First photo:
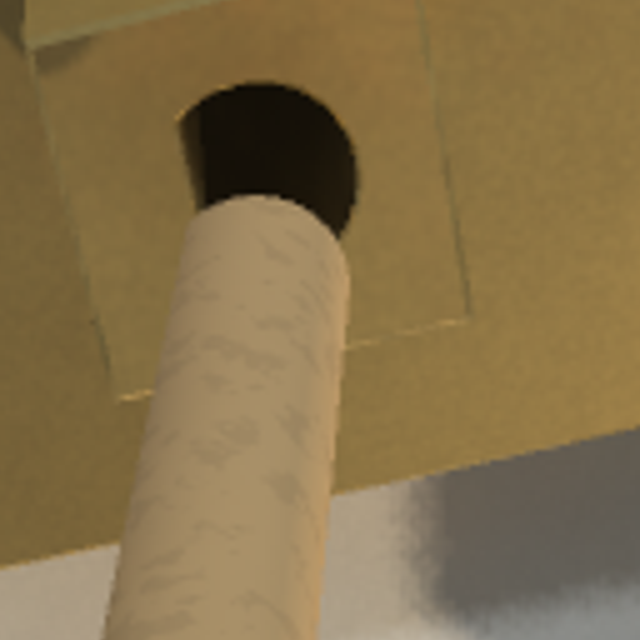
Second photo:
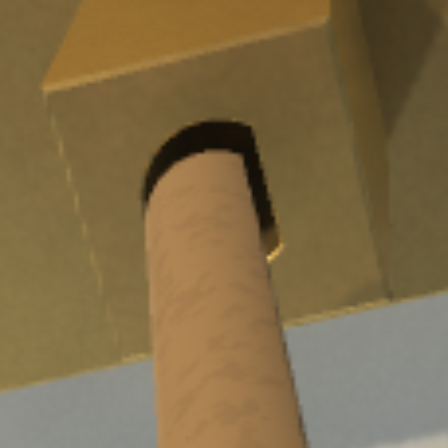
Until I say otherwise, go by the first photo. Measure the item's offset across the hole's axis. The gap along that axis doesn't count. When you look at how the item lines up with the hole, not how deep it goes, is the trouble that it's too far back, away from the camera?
Yes
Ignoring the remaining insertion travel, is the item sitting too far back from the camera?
Yes.
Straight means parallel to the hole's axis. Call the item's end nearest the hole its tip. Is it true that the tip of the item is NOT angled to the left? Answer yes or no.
yes
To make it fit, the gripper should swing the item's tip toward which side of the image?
Left
